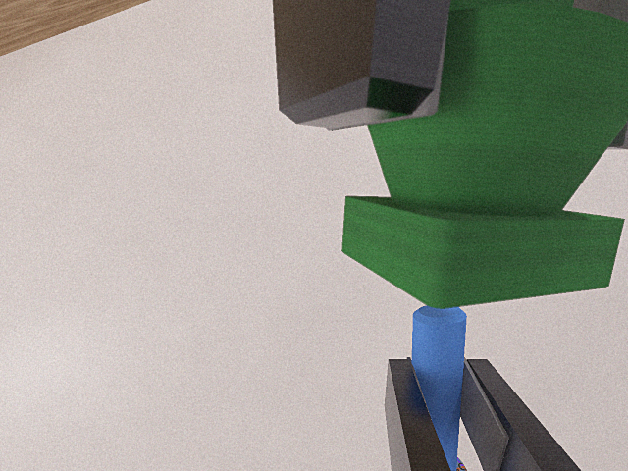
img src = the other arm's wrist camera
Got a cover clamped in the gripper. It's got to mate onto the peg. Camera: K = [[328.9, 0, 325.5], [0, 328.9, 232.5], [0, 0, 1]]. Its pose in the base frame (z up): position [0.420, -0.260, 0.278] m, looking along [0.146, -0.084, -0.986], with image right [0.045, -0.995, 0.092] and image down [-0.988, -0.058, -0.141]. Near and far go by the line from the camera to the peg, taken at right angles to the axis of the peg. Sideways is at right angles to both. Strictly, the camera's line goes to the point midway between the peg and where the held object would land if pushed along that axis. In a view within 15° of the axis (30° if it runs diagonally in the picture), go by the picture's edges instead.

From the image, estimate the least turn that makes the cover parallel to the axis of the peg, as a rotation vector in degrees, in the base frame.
[-2, -2, 5]
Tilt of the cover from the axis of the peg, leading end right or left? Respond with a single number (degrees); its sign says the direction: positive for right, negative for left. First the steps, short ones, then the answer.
Leading end at (460, 267)
20 mm back along its center line: (483, 105)
If it were straight, that would be at (470, 104)
The difference has a component of 13.9 px right
At about 9.37 px/mm, that's 13.9 / 9.37 = 1.5 mm
Its tail end leans asin(1.5 / 20) = 4° that way, so its leading end points left
Answer: -4
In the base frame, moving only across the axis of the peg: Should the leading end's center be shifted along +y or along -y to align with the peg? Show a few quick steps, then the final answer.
Move right ≈ -3.2 mm, along [-0.06, -0.90, 0.43]
Move to the far side ≈ 45.1 mm, along [0.37, -0.41, -0.83]
y: -3.2 × -0.9 + 45.1 × -0.41 = -15.6 mm
Answer: -y
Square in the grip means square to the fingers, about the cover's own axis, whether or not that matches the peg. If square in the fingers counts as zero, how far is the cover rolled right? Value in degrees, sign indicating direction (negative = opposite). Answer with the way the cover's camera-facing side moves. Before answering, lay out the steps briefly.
Across its leading end, its midline runs from (412, 247) to (537, 298)
Square in the fingers, that would run from (407, 248) to (543, 297)
So it's rolled about 6° left
Answer: -6
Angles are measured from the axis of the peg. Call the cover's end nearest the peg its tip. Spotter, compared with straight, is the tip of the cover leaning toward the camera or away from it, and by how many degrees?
Toward the camera, 4°
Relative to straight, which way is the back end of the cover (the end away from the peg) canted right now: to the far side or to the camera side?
Far side
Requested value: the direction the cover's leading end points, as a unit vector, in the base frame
[-0.94, -0.02, -0.34]
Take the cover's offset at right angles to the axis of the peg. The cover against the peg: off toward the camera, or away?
toward the camera
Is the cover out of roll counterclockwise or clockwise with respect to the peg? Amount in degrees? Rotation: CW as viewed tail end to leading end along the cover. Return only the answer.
Counterclockwise, 6°
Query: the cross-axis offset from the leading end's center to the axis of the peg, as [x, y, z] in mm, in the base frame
[17.1, -15.8, -38.8]
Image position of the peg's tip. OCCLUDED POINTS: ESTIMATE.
(439, 309)
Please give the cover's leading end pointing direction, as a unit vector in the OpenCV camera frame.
[-0.06, 0.98, 0.20]
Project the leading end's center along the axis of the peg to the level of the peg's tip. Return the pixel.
(450, 445)
